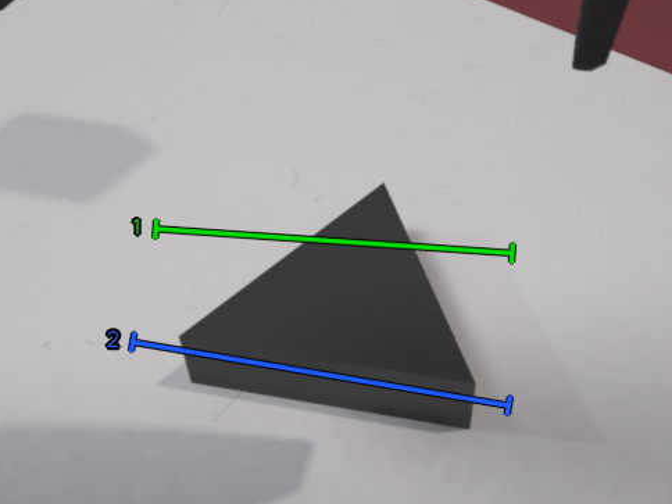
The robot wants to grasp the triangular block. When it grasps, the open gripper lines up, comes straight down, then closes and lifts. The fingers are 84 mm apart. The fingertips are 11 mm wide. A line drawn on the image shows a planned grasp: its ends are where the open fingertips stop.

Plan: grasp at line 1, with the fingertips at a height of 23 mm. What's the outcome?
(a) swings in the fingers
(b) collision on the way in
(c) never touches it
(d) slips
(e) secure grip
c
